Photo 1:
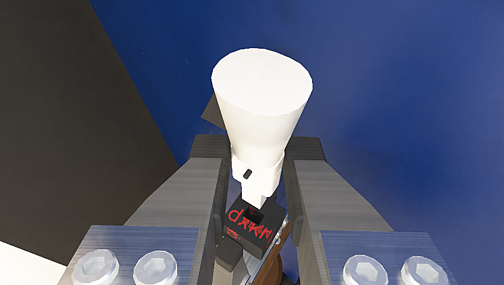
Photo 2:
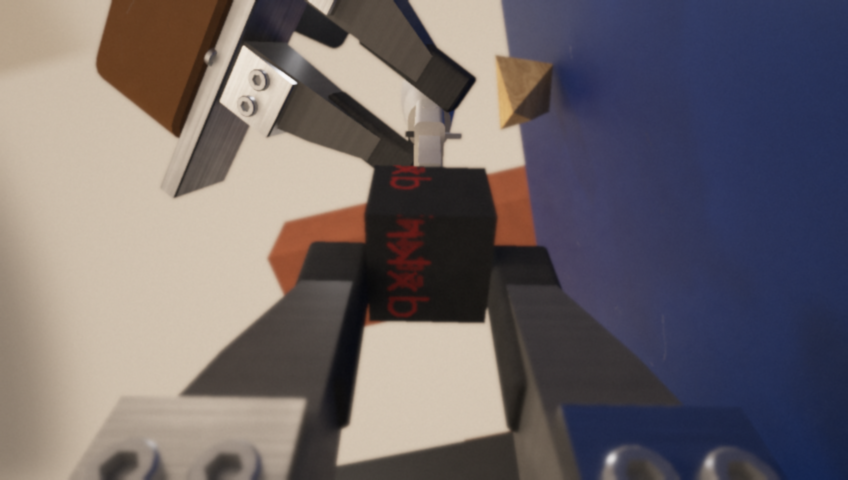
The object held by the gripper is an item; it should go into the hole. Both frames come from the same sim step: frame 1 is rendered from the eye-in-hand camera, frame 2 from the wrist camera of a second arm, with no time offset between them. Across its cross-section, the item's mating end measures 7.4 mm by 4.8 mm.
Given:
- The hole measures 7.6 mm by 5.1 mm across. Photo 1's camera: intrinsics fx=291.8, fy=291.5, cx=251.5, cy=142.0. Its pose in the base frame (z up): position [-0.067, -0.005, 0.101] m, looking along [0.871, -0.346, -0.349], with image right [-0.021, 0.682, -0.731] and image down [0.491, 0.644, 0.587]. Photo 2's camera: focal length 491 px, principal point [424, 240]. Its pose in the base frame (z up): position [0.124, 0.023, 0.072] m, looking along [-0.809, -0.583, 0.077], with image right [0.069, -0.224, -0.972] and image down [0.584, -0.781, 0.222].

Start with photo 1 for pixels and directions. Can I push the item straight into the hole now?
Yes. It's lined up and straight, so push it straight in.
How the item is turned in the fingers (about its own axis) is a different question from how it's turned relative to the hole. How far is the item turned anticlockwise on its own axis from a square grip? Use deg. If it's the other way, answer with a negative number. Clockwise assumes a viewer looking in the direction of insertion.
-31
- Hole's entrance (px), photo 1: [253, 215]
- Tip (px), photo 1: [254, 199]
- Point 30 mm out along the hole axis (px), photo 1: [255, 181]
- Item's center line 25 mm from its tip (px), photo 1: [256, 163]
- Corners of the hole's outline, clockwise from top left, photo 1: [248, 205], [264, 215], [258, 225], [242, 215]
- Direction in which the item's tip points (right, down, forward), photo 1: [-0.02, 0.57, 0.82]
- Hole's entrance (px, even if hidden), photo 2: [429, 217]
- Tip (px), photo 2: [429, 179]
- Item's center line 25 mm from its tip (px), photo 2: [429, 135]
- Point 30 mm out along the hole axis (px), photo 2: [428, 153]
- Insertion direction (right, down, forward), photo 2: [0.00, 0.54, -0.84]
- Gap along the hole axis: 16 mm
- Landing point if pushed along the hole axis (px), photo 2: [429, 217]
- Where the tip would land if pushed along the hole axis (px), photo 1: [253, 215]
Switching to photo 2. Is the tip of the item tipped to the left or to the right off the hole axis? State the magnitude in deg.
0 deg
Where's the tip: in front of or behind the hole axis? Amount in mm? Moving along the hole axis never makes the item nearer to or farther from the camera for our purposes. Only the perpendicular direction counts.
0 mm
